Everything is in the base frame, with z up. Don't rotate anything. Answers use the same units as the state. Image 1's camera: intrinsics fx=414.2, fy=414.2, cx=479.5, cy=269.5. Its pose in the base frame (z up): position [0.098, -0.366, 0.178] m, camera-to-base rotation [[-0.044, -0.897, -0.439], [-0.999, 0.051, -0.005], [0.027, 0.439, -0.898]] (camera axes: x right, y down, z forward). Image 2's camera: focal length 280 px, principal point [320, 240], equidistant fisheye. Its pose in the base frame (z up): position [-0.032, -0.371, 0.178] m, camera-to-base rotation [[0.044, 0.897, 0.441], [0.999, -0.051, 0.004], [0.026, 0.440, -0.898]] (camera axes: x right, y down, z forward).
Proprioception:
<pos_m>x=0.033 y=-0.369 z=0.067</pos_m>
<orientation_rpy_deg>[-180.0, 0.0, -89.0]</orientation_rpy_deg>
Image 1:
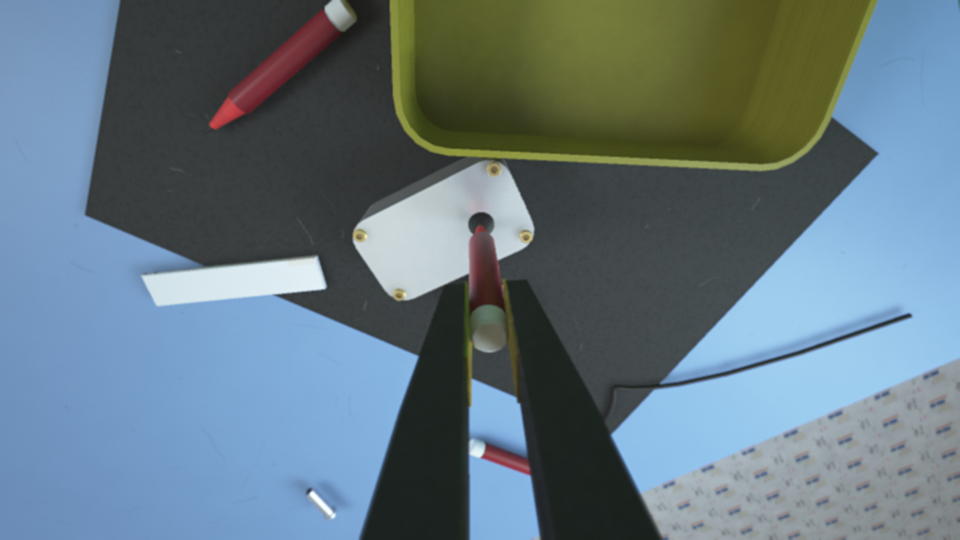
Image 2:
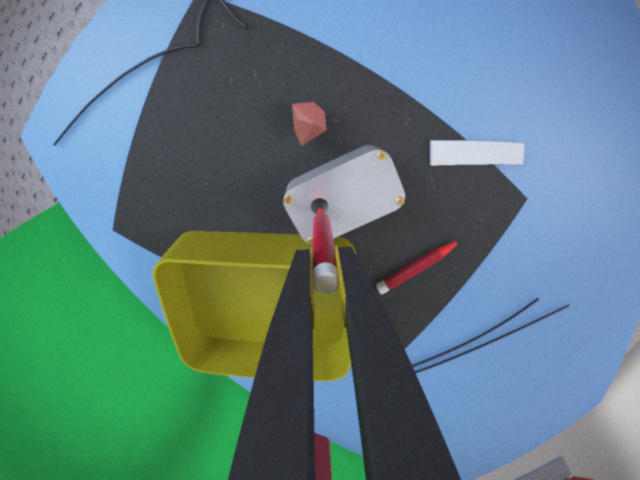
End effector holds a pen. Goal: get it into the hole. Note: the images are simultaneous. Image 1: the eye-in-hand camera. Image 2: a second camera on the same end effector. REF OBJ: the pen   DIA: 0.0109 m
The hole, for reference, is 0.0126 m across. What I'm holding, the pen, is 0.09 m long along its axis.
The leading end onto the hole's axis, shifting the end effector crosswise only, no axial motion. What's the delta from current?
x=-0.001 y=-0.001 z=0.000
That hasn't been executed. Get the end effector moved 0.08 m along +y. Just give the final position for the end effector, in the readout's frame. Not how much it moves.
x=0.033 y=-0.289 z=0.067
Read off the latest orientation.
[-180.0, 0.0, -89.0]
